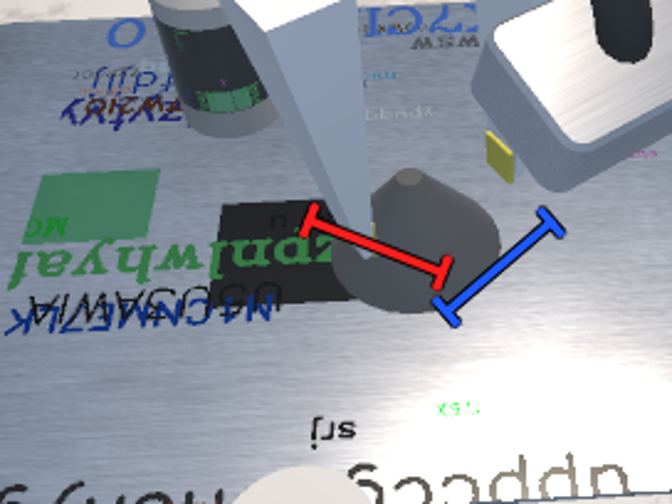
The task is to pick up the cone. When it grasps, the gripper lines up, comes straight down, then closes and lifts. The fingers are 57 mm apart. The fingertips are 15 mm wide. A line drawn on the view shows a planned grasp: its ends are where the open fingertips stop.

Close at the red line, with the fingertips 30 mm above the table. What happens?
The fingers miss it, and close on air.
